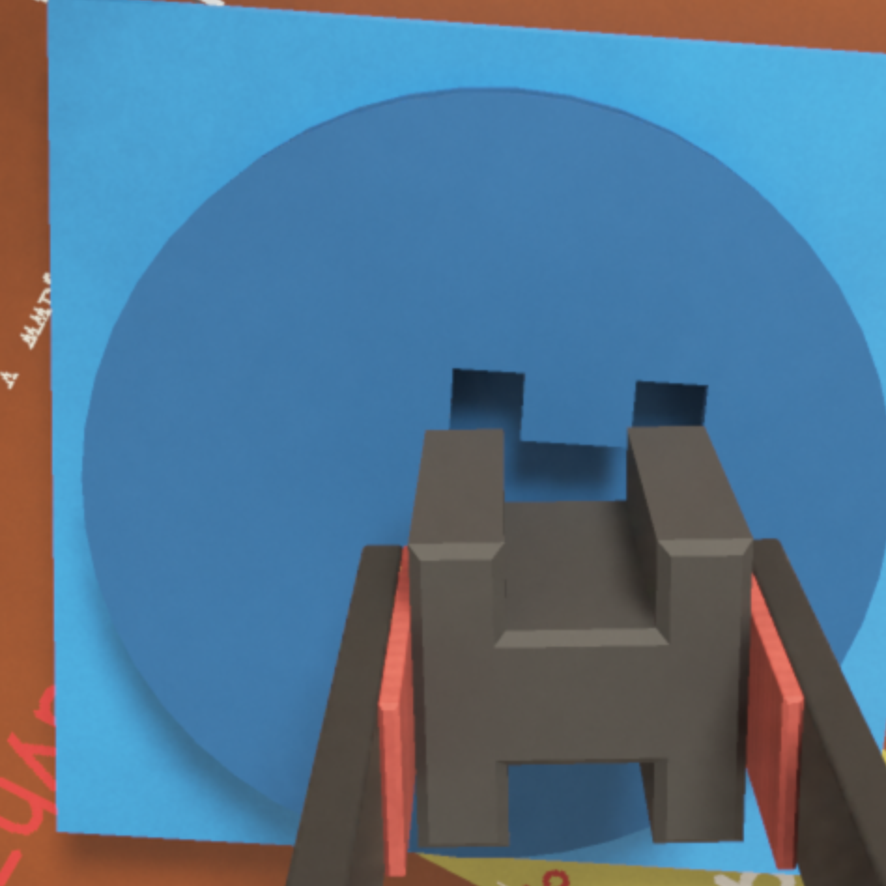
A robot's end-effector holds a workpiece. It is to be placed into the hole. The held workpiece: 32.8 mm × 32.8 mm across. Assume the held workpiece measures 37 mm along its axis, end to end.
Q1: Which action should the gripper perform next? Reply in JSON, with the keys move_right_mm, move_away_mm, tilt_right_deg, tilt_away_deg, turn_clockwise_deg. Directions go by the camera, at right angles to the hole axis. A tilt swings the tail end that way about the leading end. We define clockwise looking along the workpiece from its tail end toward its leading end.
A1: {"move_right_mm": 1.4, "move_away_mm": -1.0, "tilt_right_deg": 0, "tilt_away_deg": 0, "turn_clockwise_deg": 5}
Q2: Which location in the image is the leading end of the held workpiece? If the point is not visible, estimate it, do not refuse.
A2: (565, 554)
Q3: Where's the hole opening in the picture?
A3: (570, 497)
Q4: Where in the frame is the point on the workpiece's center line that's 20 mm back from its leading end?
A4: (573, 626)
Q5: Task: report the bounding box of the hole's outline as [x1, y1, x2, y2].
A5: [438, 370, 707, 618]
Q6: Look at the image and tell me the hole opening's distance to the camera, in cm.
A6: 19.7 cm
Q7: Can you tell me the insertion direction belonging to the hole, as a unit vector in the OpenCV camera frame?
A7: [-0.01, -0.26, 0.96]
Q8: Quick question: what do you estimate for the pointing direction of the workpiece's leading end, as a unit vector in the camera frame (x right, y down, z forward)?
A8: [-0.01, -0.26, 0.96]
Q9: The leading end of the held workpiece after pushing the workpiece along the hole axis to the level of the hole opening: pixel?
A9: (560, 505)
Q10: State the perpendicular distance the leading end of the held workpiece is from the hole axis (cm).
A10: 0.17
